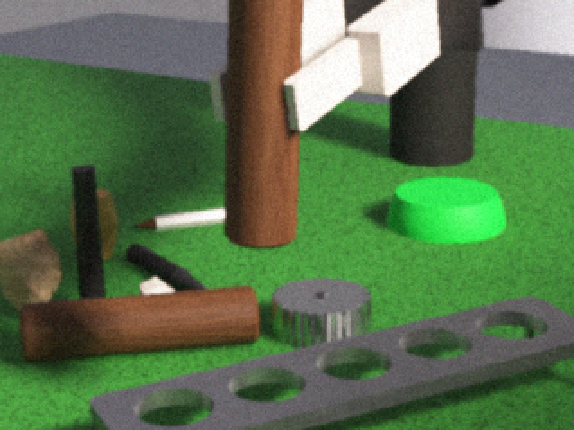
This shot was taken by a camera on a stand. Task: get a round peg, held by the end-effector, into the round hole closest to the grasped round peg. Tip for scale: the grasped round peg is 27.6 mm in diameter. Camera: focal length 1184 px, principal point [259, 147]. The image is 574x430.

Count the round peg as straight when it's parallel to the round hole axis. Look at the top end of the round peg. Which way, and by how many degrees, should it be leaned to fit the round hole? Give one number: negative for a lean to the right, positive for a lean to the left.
+3°
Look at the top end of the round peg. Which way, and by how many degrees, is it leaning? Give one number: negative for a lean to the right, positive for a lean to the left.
-3°
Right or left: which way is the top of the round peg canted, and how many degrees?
Right, 3 degrees
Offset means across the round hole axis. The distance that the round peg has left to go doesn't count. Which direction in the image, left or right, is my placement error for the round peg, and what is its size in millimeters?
Left, 1.2 mm
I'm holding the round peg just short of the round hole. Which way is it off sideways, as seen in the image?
Left.
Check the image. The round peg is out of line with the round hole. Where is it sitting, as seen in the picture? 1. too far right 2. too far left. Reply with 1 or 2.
2
